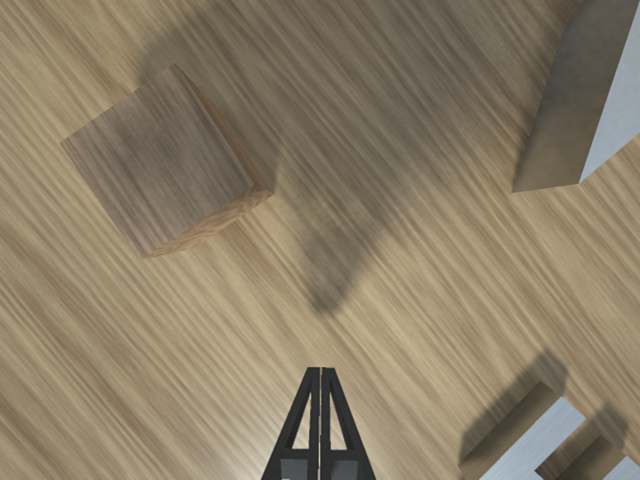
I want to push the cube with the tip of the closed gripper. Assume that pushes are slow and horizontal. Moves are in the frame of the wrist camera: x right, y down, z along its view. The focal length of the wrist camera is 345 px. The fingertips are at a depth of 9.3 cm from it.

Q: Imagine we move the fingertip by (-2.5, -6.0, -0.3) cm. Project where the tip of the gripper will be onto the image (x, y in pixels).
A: (224, 148)

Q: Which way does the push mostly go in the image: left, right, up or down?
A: up

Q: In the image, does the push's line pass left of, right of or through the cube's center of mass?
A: Right of it

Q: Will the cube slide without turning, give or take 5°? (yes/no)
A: no

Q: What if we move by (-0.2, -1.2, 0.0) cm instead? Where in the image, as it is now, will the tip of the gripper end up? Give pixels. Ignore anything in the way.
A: (315, 326)

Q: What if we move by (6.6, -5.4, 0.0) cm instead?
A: (565, 174)

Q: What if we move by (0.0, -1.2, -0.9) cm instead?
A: (321, 339)

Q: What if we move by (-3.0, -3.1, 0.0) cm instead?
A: (211, 258)
